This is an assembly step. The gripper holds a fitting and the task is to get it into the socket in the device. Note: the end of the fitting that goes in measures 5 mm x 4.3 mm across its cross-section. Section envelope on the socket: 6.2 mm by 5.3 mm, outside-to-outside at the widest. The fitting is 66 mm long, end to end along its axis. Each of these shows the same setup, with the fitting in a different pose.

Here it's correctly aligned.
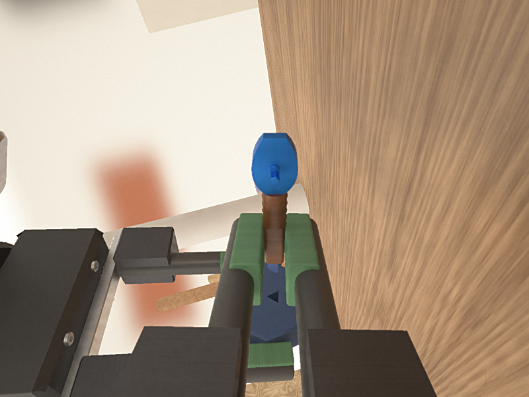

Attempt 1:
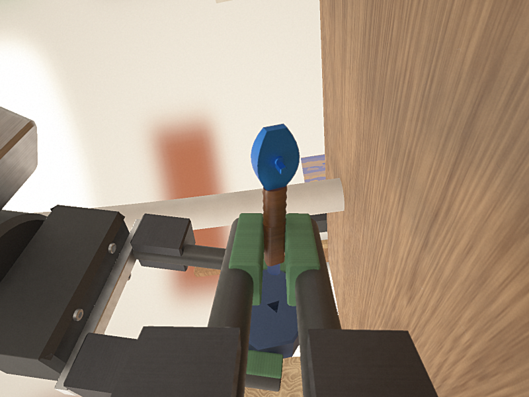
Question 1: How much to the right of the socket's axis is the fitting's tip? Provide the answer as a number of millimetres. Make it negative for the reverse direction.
0.3
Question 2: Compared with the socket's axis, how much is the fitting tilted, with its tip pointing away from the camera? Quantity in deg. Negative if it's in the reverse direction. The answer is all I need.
-8
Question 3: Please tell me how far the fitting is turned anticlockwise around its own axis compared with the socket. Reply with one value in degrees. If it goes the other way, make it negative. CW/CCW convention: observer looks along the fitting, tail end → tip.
33
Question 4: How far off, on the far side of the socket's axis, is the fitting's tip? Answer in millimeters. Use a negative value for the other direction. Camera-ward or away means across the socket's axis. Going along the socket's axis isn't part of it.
3.0
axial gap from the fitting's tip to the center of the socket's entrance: 23.8 mm
